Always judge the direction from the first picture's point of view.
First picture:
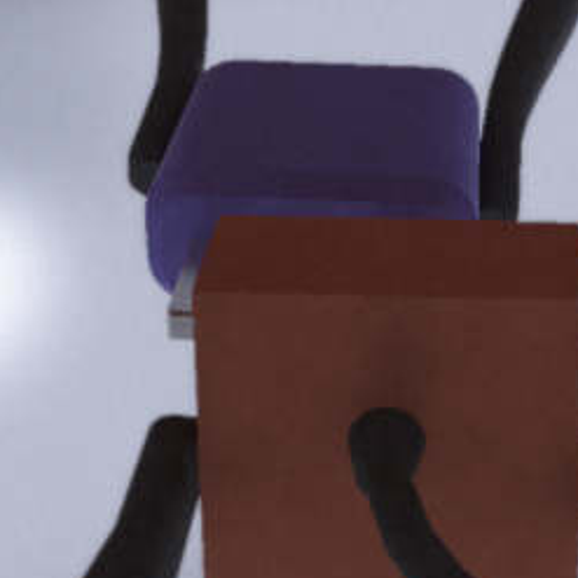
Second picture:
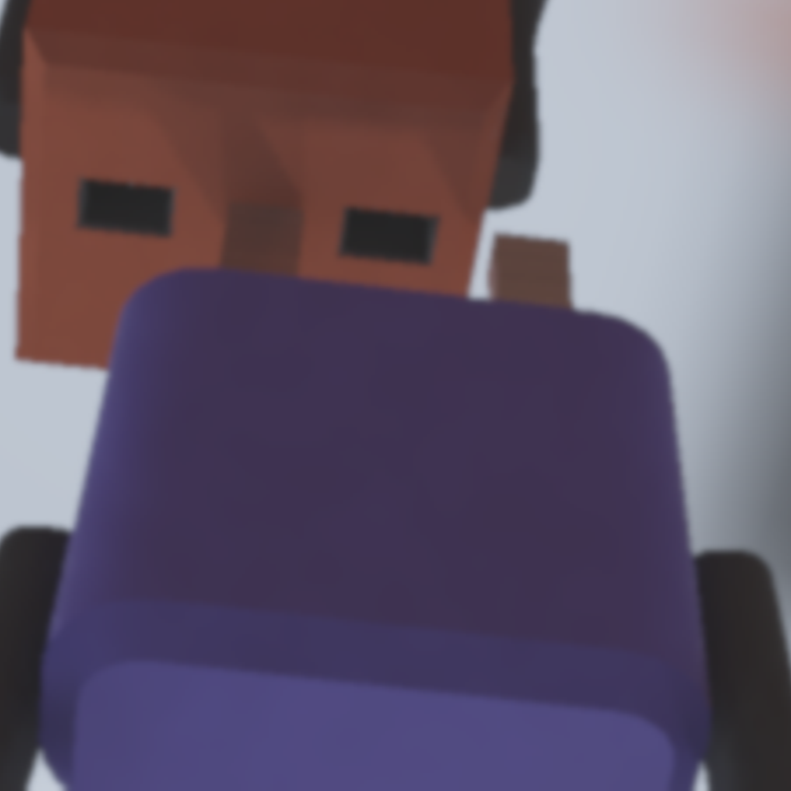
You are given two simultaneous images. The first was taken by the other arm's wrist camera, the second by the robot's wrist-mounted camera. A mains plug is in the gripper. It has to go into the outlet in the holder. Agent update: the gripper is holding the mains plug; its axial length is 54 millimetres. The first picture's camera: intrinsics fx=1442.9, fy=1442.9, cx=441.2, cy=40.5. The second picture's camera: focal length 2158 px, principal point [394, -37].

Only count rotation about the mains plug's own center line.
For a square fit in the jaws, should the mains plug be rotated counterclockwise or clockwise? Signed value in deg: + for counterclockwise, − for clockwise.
-6
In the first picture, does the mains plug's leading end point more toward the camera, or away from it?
Toward
